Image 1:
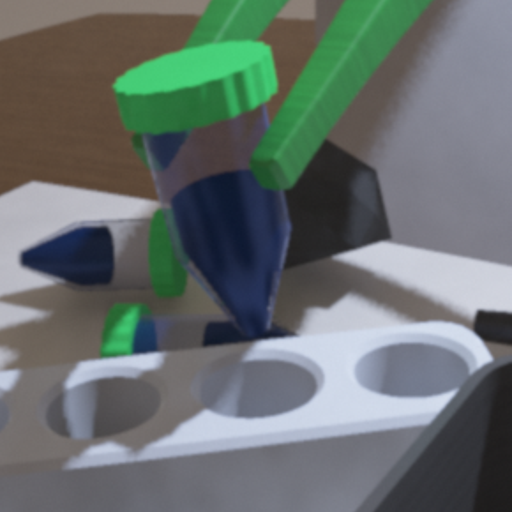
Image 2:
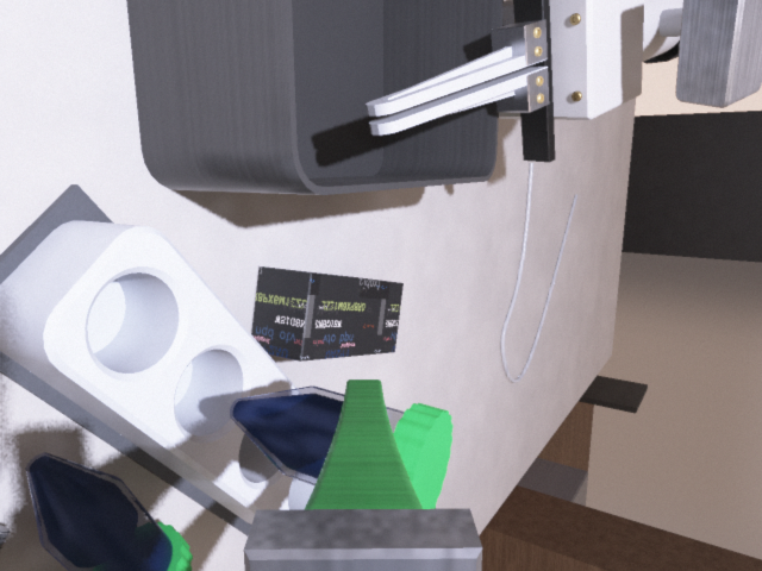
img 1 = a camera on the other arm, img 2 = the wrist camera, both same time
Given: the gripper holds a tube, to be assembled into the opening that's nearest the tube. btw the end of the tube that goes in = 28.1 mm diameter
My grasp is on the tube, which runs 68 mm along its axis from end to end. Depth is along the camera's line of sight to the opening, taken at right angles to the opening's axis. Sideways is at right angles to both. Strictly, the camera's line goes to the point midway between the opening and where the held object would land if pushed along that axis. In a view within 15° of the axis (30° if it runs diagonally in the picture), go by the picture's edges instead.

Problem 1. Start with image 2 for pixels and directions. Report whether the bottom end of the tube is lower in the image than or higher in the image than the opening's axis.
Lower
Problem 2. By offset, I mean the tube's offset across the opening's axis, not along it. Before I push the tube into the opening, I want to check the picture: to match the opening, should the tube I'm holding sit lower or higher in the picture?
higher
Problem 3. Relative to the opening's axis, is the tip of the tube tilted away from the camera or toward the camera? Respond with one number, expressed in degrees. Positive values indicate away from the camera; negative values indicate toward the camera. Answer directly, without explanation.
-9
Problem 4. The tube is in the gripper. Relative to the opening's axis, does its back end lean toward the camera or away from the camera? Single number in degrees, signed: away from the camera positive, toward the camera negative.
9
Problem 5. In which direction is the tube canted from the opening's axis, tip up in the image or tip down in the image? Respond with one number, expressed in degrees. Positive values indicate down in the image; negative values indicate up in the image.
0
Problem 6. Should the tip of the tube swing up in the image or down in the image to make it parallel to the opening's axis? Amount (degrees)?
0 degrees
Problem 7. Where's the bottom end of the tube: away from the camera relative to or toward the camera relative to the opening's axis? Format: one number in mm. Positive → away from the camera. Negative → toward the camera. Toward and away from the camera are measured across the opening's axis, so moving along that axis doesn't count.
-2
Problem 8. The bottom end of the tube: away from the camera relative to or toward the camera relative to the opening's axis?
Toward
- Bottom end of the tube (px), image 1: (255, 328)
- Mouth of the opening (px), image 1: (257, 381)
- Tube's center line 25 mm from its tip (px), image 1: (232, 239)
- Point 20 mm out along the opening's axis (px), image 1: (251, 310)
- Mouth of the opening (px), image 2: (215, 393)
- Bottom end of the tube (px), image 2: (236, 409)
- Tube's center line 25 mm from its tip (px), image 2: (301, 430)
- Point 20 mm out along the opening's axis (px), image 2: (257, 406)
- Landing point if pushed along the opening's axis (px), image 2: (208, 400)
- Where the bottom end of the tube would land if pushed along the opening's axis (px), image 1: (259, 375)
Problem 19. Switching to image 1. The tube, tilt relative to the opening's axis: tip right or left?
Right
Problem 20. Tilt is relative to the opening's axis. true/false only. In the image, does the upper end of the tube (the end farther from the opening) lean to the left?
true
